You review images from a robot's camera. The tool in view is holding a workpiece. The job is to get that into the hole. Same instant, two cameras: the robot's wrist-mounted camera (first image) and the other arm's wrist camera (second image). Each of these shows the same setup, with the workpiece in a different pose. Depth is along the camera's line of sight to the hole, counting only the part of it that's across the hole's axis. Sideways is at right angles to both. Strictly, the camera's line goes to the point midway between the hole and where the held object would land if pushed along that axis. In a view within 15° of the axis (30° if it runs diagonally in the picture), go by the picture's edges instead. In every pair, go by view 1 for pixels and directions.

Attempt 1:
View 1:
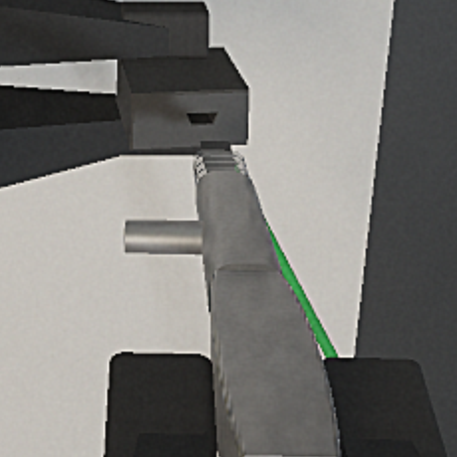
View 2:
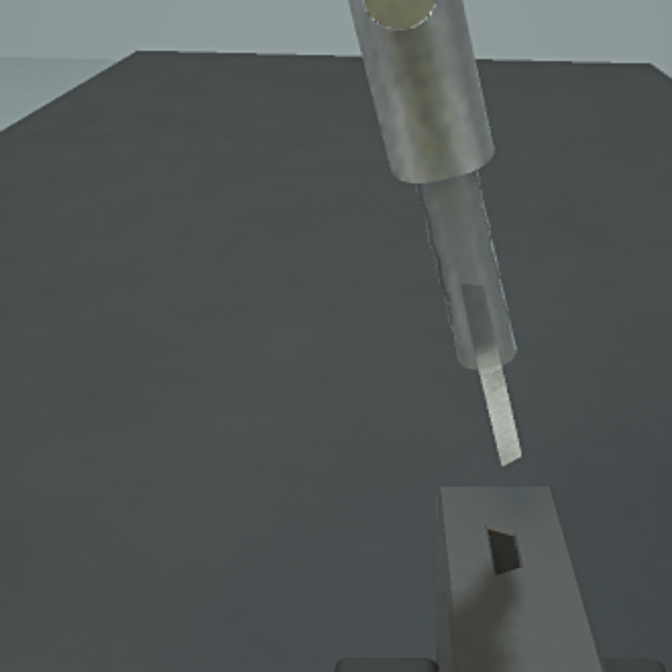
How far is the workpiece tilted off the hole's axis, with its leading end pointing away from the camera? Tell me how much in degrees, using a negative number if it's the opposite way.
15
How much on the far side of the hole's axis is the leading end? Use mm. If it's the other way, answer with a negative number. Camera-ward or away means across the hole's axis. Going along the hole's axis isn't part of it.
0.1
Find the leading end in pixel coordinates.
[214, 146]
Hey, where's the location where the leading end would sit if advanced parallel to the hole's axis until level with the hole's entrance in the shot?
[202, 119]

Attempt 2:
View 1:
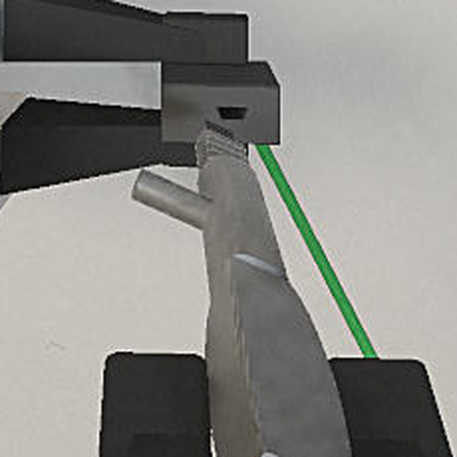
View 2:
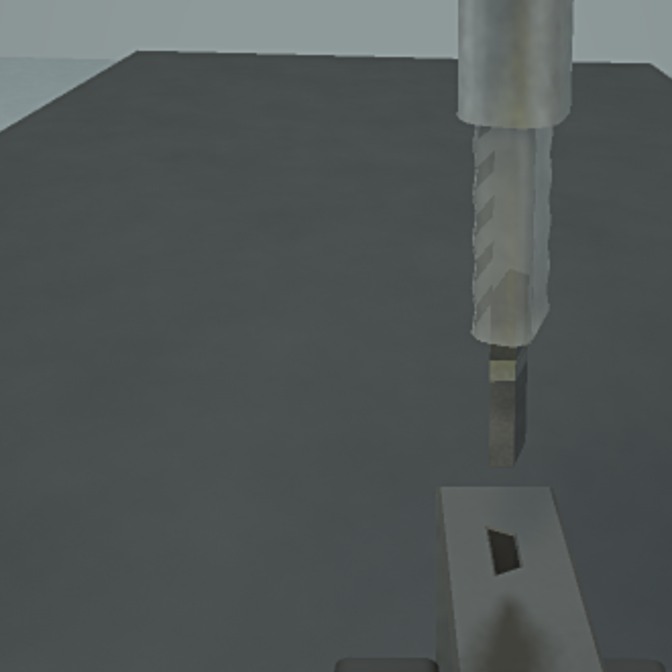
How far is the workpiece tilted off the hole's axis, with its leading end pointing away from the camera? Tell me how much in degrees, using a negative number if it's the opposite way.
0
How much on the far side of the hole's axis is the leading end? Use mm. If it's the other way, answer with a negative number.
-1.1
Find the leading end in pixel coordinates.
[216, 129]
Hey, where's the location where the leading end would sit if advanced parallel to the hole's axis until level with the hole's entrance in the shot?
[212, 111]

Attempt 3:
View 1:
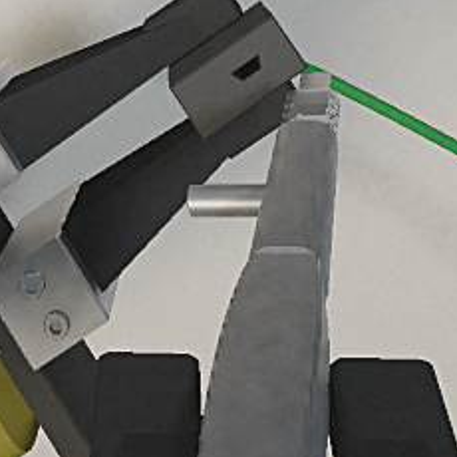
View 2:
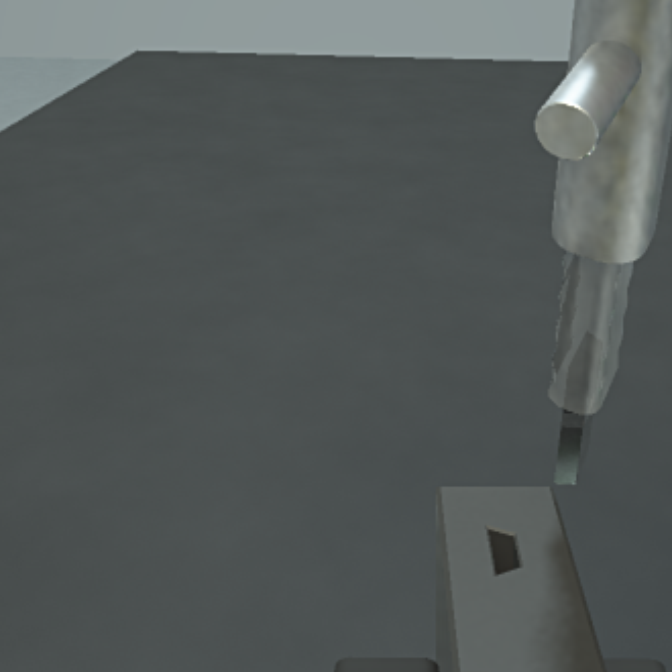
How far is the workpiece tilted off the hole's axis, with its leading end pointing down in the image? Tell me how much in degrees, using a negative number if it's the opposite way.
-9
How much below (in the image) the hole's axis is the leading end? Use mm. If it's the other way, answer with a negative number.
1.0
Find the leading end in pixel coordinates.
[317, 77]
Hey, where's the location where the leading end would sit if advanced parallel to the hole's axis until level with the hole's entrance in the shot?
[315, 75]
